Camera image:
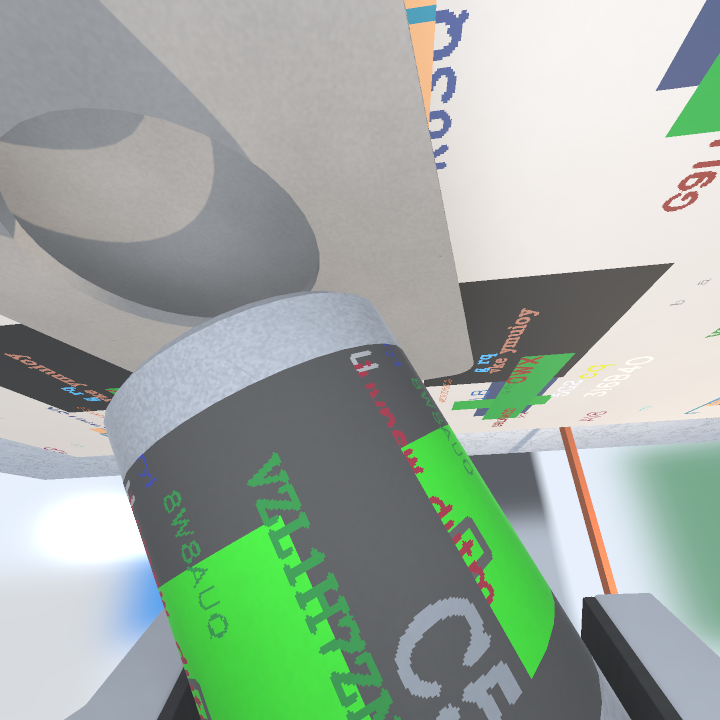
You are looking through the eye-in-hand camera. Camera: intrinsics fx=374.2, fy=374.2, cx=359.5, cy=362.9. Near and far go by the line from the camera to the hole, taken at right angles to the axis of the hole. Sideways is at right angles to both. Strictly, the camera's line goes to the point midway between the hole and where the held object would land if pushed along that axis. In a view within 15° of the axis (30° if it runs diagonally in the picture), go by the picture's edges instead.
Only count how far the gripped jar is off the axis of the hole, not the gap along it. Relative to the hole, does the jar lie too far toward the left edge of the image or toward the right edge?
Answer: It lies too far toward the right edge.

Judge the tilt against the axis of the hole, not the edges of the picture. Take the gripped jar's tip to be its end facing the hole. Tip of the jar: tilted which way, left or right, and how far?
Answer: 27° to the left

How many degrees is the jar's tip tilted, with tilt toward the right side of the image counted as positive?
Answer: -27°
